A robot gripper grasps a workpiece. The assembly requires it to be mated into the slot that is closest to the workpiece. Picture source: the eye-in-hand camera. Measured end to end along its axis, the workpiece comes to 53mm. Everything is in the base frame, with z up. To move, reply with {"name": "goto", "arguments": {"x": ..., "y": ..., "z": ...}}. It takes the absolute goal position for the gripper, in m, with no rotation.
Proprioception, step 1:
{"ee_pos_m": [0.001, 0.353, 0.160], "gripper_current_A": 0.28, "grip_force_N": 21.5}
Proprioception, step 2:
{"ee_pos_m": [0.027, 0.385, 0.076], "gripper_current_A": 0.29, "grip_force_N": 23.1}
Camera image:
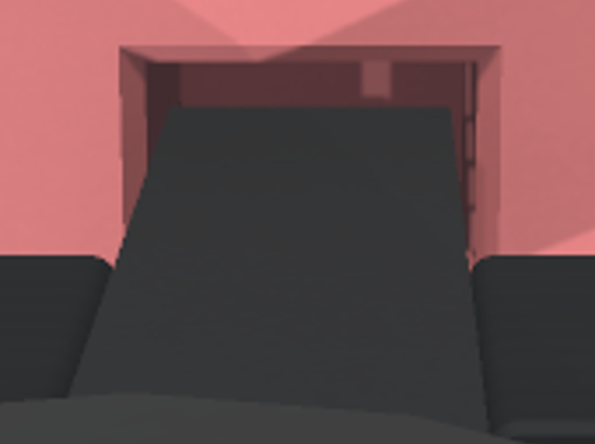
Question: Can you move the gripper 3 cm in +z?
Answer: {"name": "goto", "arguments": {"x": 0.027, "y": 0.385, "z": 0.106}}
